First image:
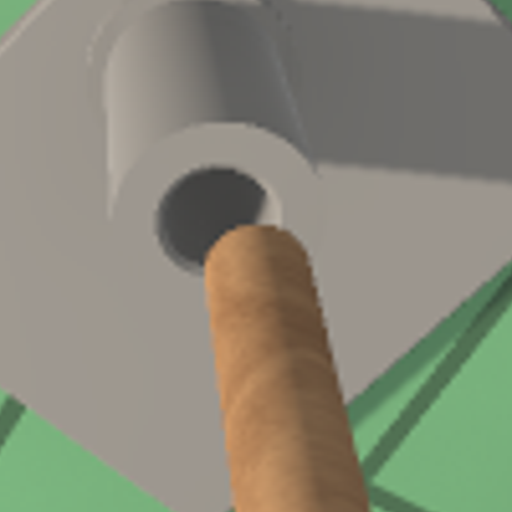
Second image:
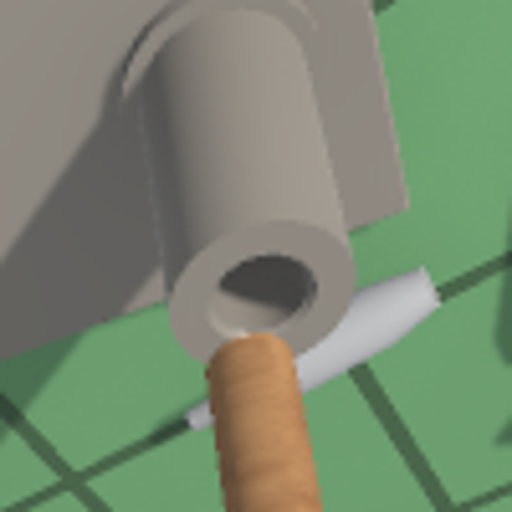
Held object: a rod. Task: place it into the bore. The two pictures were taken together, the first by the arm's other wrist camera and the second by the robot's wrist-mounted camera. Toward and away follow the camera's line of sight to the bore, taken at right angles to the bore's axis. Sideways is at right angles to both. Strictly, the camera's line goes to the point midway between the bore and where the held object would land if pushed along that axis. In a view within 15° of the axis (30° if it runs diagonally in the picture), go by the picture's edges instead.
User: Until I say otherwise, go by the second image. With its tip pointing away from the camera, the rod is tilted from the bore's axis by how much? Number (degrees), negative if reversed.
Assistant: 1
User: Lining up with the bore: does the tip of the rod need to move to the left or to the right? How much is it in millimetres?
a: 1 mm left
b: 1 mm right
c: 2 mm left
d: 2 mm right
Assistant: d
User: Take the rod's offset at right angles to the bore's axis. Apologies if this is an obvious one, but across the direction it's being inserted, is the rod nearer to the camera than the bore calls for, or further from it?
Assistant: further
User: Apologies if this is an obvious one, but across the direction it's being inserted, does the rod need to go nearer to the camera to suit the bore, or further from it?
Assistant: nearer
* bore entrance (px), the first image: (219, 222)
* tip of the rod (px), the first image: (257, 271)
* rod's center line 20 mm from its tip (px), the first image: (282, 404)
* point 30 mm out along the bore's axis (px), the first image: (254, 406)
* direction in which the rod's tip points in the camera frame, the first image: [-0.14, -0.61, 0.78]
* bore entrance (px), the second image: (261, 299)
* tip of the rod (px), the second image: (249, 368)
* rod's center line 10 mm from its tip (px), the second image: (261, 438)
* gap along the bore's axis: 8 mm
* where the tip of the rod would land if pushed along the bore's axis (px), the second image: (240, 315)
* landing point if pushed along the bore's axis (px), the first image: (248, 230)
